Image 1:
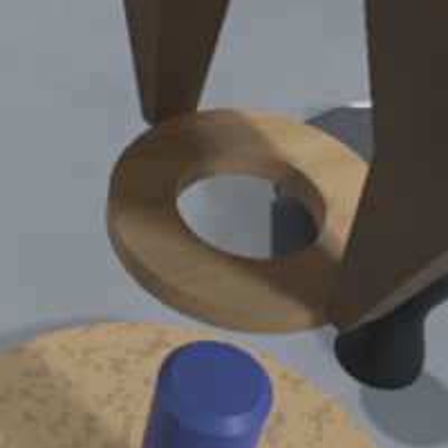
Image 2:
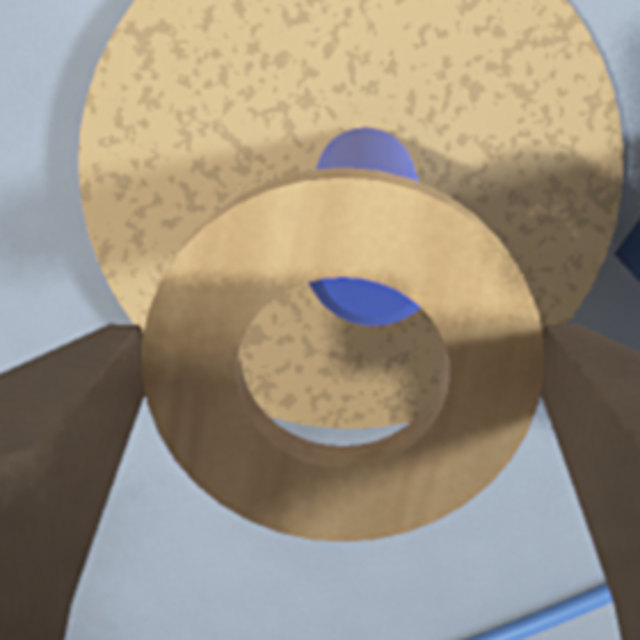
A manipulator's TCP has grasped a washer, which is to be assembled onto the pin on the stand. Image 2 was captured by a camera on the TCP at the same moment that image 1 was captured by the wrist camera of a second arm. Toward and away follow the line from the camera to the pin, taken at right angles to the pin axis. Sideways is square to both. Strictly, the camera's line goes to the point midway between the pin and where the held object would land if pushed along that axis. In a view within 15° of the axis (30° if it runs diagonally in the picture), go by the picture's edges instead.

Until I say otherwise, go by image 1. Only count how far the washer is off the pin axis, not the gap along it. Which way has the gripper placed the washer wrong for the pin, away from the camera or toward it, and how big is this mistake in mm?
Away from the camera, 3 mm.
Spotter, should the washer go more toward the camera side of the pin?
Yes
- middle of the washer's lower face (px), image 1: (244, 225)
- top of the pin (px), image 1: (217, 379)
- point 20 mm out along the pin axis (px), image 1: (242, 296)
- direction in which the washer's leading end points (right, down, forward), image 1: [-0.02, 0.65, 0.76]
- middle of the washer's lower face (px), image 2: (342, 357)
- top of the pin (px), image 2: (374, 266)
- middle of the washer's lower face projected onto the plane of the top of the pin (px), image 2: (342, 260)
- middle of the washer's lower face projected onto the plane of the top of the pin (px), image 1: (206, 358)
